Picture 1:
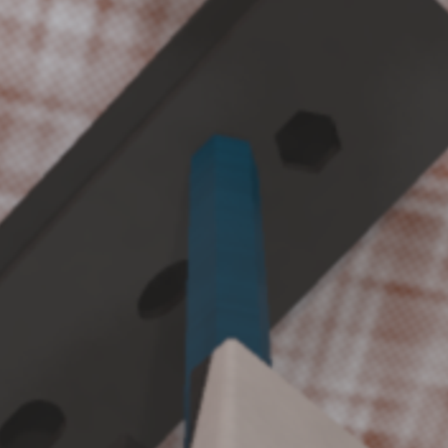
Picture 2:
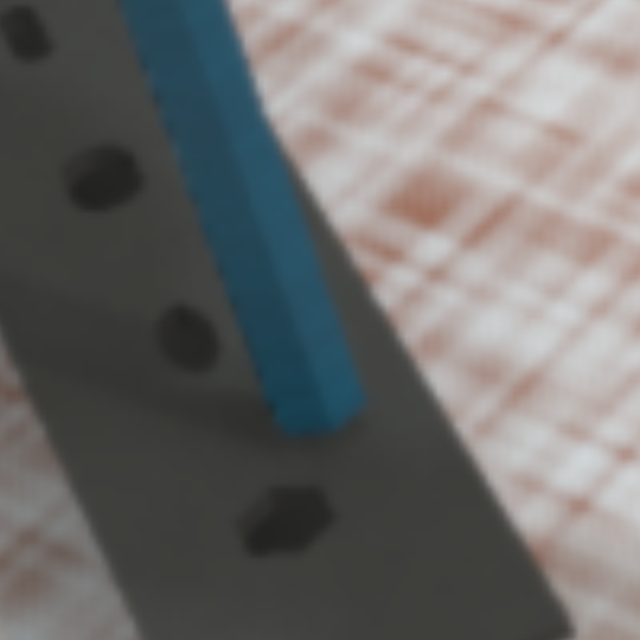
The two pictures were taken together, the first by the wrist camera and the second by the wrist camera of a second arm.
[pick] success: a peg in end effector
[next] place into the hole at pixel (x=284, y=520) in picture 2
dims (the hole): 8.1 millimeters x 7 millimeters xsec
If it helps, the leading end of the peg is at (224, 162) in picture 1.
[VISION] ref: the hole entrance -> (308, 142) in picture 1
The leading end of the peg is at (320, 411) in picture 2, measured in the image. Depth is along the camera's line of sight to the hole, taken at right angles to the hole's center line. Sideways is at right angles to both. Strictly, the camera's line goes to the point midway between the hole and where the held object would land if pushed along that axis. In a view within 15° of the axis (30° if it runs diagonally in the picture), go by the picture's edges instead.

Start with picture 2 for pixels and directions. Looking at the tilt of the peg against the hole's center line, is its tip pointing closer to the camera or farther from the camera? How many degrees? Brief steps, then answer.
If it were straight, the peg would be seen about 45° from end-on
It's seen about 54° from end-on
Its back end leans 54 - 45 = 9° farther from the camera, so its tip points closer to the camera
Final answer: Closer, 9°
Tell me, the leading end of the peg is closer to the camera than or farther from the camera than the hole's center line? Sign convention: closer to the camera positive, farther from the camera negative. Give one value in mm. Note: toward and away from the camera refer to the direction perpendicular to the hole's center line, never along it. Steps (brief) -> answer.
Picture 2: tip at (320, 411), hole at (284, 520)
Picture 1: tip at (224, 162), hole at (308, 142)
Let g be the gap along the axis, d the offset away from picture 2's camera, and s the offset to the right in picture 2
s ≈ 5.5 mm
In picture 2 it looks 7.3 mm out along the axis: 0.69 g + 0.73 d - 0.01 s = 7.3
In picture 1 it looks -9.2 mm across the axis (right is positive): -0.98 d - 0.18 s = -9.2
Solving: g = 1.8 mm, d = 8.4 mm
Final answer: -8.4
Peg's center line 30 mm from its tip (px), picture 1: (227, 291)
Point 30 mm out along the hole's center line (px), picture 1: (366, 237)
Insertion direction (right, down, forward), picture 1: [-0.18, -0.36, 0.92]
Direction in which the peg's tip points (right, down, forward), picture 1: [-0.05, -0.45, 0.89]
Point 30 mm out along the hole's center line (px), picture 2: (174, 252)
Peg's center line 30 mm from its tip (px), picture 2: (209, 103)
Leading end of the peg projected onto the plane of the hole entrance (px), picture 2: (326, 426)
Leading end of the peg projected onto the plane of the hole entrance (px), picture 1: (222, 157)
